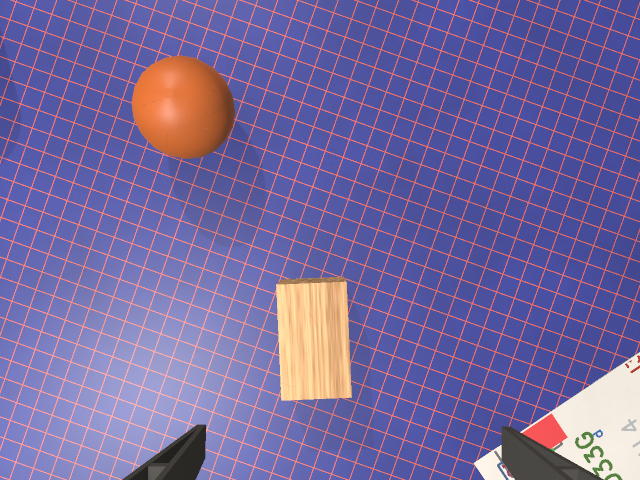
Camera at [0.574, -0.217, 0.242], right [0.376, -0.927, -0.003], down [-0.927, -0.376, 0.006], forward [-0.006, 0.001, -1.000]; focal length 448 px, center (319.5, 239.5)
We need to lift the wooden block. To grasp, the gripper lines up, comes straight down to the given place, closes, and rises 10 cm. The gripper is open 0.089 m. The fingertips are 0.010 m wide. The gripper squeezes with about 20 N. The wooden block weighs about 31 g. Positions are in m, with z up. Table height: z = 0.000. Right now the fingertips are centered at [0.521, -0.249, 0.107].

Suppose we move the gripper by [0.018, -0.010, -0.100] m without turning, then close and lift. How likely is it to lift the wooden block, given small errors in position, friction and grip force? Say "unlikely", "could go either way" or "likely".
could go either way

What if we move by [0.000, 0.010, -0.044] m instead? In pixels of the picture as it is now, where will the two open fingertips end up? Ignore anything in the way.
[211, 381] and [434, 383]

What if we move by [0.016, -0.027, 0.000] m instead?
[307, 425] and [603, 427]
